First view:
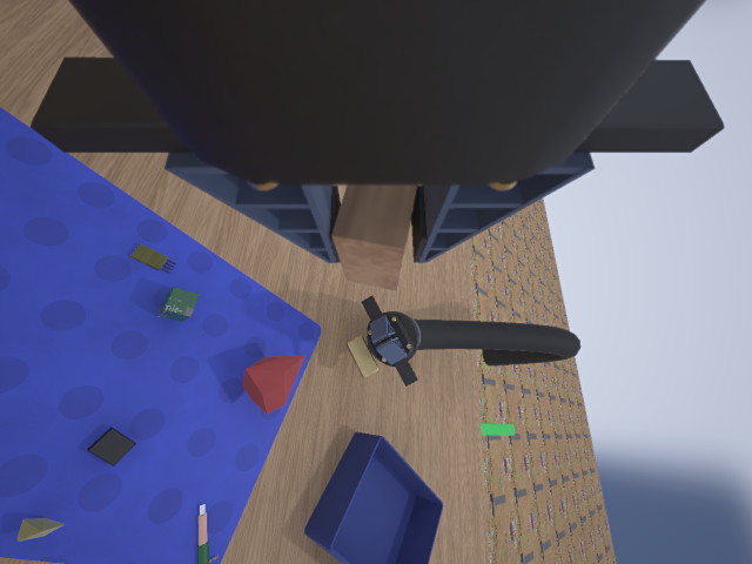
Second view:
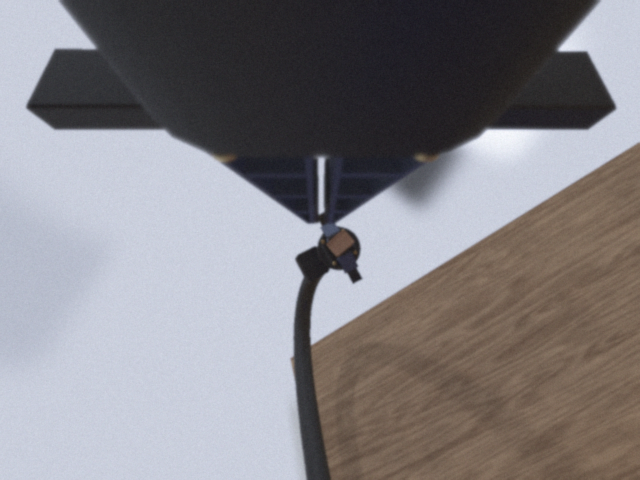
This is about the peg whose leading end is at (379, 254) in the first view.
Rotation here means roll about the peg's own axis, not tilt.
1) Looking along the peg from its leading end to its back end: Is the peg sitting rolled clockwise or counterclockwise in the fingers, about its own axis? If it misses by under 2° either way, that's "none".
counterclockwise
